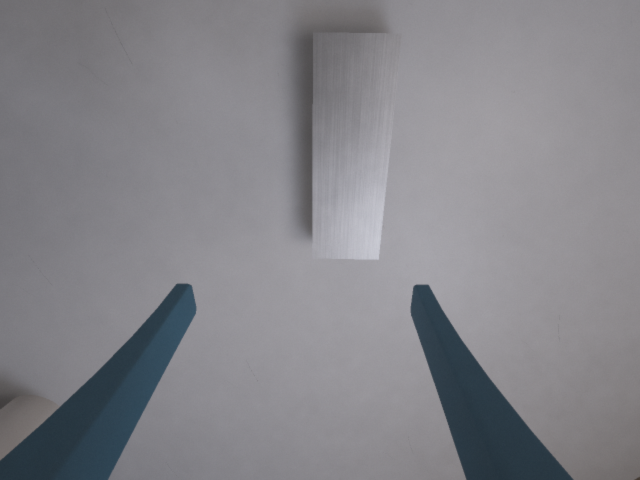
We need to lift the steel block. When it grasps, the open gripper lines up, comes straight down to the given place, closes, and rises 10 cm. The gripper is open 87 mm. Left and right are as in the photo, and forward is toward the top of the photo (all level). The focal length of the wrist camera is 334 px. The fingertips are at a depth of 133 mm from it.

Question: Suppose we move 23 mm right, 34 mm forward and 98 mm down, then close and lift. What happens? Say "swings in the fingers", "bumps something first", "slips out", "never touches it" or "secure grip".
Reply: secure grip

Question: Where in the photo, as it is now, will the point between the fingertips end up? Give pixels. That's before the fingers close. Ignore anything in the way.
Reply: (349, 157)

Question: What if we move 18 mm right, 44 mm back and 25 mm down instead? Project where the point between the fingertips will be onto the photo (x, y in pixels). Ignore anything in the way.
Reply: (342, 339)

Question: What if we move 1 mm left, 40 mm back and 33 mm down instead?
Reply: (305, 323)

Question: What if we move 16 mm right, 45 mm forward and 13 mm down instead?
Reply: (344, 180)

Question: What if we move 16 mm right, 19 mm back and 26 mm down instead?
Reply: (338, 298)

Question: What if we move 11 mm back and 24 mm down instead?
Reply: (306, 286)

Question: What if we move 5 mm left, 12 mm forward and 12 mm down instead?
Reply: (292, 255)

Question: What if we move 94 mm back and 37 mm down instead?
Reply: (309, 386)

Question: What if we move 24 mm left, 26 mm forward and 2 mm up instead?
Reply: (234, 241)
